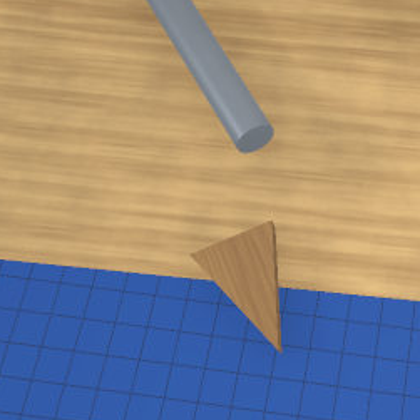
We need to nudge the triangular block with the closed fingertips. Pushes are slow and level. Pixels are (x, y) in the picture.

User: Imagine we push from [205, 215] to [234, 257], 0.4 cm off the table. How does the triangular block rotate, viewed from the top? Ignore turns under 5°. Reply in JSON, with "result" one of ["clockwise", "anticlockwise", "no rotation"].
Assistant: {"result": "no rotation"}
